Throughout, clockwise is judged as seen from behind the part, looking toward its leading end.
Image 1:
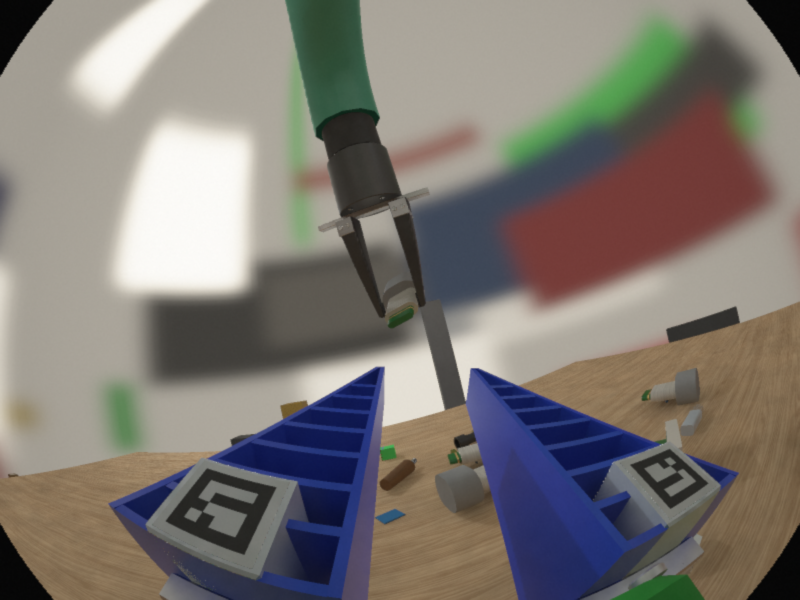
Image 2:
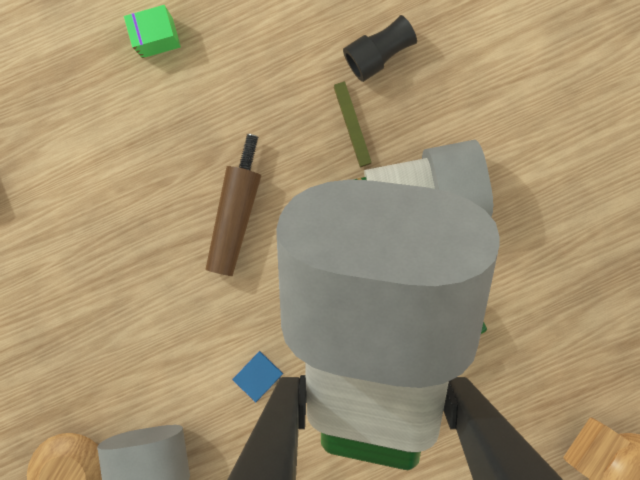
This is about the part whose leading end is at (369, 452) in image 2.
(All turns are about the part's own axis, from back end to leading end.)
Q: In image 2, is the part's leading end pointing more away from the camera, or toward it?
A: away
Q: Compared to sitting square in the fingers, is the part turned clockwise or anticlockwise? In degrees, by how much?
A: clockwise, 14°
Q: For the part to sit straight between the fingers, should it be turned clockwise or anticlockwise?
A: anticlockwise
